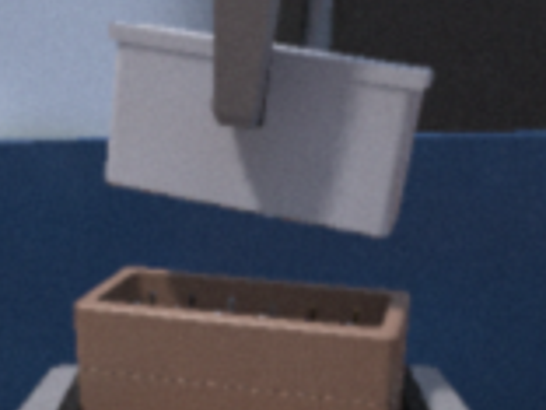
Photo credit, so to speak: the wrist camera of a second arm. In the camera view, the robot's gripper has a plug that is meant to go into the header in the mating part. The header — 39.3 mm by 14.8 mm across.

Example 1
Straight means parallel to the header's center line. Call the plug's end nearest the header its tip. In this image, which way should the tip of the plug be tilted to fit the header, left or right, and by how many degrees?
Right, 7.3 degrees
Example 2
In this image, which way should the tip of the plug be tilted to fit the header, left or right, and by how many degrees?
Right, 7.3 degrees
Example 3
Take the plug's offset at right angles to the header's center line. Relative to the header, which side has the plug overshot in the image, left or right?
Right
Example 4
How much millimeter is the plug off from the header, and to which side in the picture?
0.9 mm to the right
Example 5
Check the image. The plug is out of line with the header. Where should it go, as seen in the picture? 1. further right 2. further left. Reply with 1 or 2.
2
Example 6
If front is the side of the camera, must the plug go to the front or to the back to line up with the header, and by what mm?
To the front, 4.6 mm.
